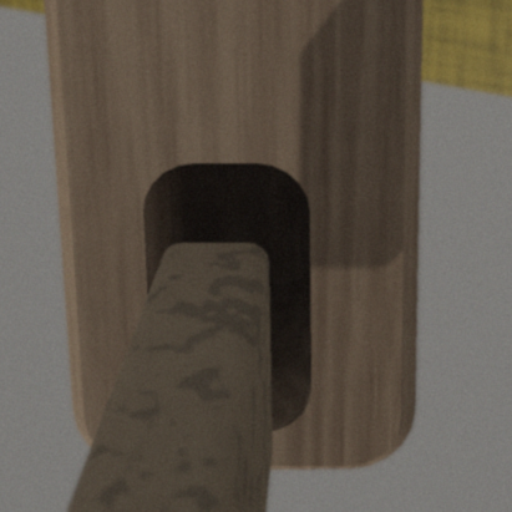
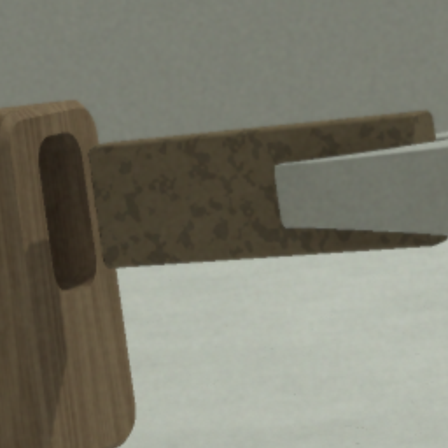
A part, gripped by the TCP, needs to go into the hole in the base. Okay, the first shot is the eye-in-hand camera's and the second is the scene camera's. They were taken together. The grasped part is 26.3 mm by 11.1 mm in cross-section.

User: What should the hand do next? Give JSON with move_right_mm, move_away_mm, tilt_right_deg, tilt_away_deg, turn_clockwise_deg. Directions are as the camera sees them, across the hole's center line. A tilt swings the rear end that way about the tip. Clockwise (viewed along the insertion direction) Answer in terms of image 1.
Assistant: {"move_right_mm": -0.2, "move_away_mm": -0.8, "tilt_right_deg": 0, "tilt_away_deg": 0, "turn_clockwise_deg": 0}
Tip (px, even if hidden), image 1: (218, 355)
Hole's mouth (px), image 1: (229, 302)
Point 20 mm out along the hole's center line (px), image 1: (206, 403)
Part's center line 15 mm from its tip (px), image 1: (200, 443)
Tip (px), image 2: (107, 205)
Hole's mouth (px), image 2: (67, 212)
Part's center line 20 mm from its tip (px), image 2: (189, 198)
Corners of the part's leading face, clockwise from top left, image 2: (87, 148), (110, 143), (127, 260), (104, 268)
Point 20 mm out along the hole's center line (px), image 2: (148, 205)
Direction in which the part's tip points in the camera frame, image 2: [-0.82, 0.13, 0.56]
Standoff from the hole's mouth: 10.1 mm
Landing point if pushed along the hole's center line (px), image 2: (67, 208)
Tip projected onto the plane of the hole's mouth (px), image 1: (229, 308)
